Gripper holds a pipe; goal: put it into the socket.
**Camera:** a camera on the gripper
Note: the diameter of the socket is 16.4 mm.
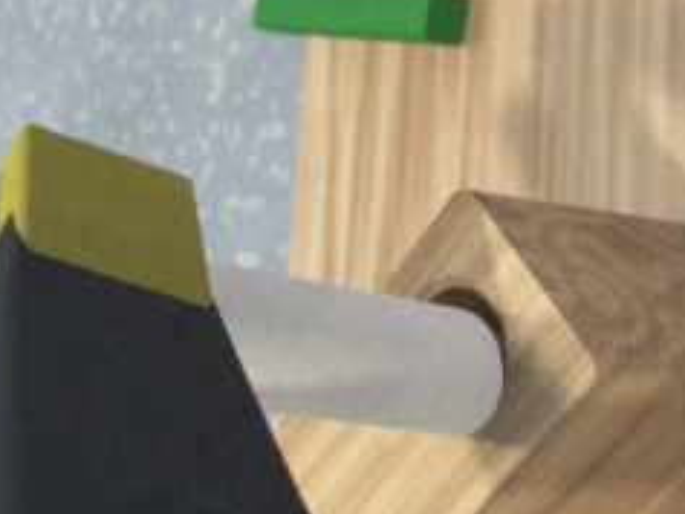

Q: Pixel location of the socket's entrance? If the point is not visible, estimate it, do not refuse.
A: (452, 347)
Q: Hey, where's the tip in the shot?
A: (453, 371)
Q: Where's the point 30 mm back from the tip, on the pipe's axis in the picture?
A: (276, 342)
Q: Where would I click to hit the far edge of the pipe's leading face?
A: (408, 367)
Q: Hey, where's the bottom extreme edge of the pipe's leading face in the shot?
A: (451, 436)
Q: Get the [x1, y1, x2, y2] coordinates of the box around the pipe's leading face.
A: [408, 308, 502, 436]
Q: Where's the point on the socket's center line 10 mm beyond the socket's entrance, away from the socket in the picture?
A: (396, 342)
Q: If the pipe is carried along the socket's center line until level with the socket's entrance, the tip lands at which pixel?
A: (468, 372)
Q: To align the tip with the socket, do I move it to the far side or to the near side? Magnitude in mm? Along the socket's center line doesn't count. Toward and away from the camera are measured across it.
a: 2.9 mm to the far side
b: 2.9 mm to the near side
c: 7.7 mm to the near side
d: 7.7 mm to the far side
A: a
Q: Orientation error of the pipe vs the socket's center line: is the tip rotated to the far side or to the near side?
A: Far side
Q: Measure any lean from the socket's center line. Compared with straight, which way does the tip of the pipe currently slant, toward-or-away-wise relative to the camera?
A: Away from the camera
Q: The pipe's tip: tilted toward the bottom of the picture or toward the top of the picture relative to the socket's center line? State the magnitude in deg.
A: Down, 4 deg
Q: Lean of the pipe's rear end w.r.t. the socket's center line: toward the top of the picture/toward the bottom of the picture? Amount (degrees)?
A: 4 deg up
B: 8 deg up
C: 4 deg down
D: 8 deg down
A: A
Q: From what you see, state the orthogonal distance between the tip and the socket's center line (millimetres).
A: 4.2 mm
